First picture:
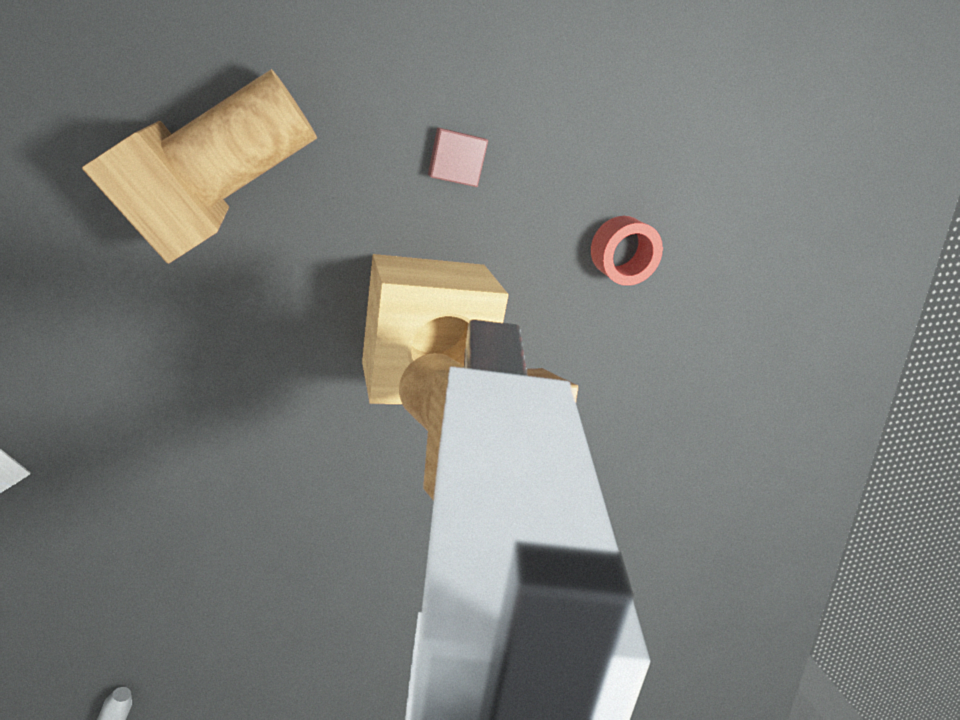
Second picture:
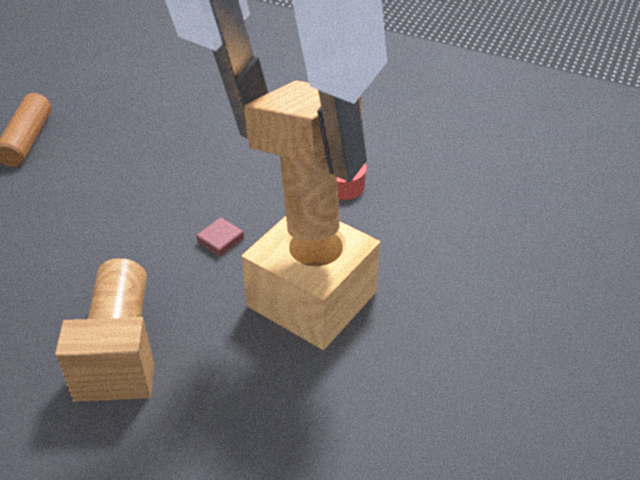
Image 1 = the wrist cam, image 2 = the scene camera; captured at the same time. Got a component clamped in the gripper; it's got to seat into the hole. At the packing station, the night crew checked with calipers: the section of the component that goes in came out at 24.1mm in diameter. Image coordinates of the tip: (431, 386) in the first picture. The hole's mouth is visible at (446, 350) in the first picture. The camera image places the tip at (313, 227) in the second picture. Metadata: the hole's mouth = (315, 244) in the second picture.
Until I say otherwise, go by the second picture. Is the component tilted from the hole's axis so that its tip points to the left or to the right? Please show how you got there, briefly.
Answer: Tip at (313, 227)
50 mm back along its center line: (305, 124)
If it were straight, that would be at (312, 139)
The difference has a component of 7.8 px to the left
At about 2.4 px/mm, that's 7.8 / 2.4 = 3.2 mm
Its tail end leans asin(3.2 / 50) = 4° that way, so its tip points to the right
So: Right

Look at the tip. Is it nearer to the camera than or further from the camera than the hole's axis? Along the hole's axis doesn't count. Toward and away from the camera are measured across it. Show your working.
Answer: The second picture: tip at (313, 227), hole at (315, 244)
The first picture: tip at (431, 386), hole at (446, 350)
Let g be the gap along the axis, d the offset away from the second picture's camera, and s the offset to the right in the second picture
s ≈ -1.1 mm
In the second picture it looks 7.7 mm out along the axis: 0.71 g + 0.7 d = 7.7
In the first picture it looks -10.1 mm across the axis (right is positive): 1.0 d + 0.1 s = -10.1
Solving: g = 20.7 mm, d = -10.0 mm
So: Nearer

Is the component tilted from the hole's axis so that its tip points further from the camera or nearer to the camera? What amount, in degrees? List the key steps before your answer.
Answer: If it were straight, the component would be seen about 47° from end-on
It's seen about 62° from end-on
Its tail end leans 62 - 47 = 15° further from the camera, so its tip points nearer to the camera
So: Nearer, 15 degrees

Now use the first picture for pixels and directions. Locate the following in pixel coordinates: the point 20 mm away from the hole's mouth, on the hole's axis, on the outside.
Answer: (457, 373)

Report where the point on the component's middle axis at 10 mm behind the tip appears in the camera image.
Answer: (442, 394)

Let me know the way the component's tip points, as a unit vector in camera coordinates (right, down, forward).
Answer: [-0.43, -0.25, 0.87]

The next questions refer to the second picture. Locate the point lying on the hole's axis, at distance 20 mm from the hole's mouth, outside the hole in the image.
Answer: (315, 213)

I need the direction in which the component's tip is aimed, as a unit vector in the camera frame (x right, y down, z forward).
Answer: [0.07, 0.87, 0.49]

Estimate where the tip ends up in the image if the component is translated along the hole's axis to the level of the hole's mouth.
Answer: (313, 259)

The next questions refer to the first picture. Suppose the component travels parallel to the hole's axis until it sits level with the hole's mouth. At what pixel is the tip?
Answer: (422, 361)
